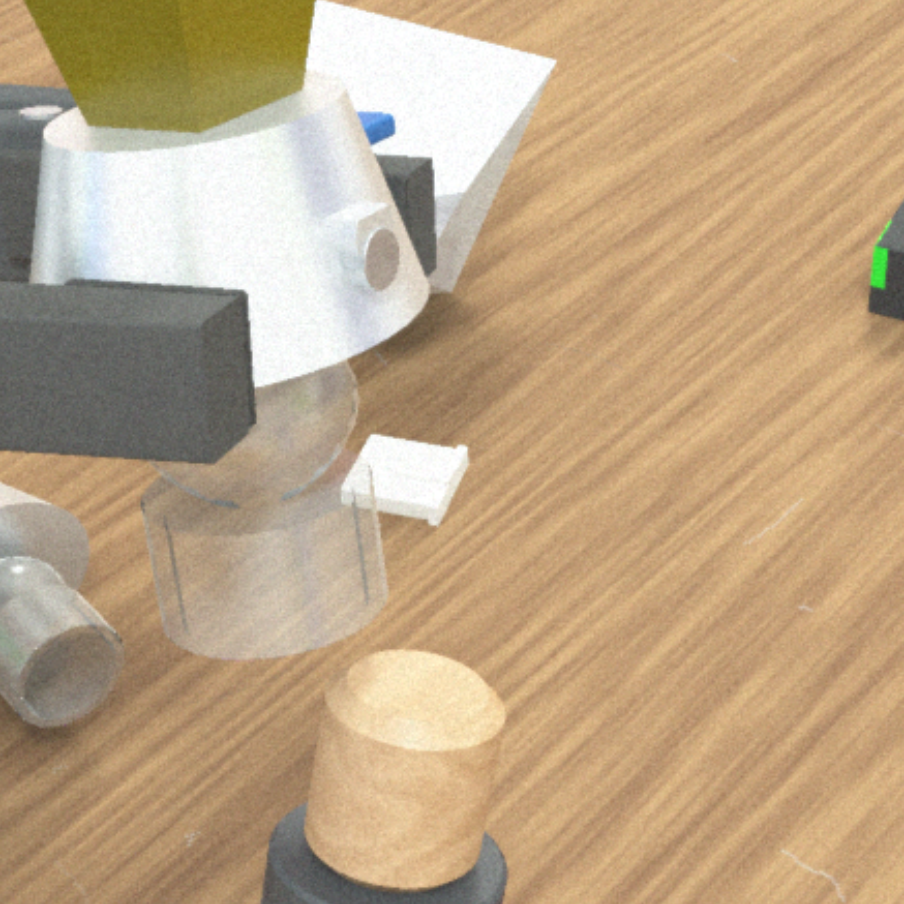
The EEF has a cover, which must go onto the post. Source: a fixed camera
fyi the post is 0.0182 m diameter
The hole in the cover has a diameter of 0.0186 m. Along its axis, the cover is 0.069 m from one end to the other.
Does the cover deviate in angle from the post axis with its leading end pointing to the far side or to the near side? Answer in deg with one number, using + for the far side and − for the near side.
0
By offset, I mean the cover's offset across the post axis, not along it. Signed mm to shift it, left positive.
-15.1 mm
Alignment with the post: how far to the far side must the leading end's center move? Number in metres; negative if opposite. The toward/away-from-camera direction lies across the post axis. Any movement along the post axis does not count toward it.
-0.0049
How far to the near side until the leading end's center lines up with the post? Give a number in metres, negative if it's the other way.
0.0049
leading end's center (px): (276, 607)
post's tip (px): (418, 684)
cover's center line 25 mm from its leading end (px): (239, 374)
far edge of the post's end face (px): (421, 651)
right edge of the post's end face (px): (488, 695)
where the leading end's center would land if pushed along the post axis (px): (271, 639)
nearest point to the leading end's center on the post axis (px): (424, 652)
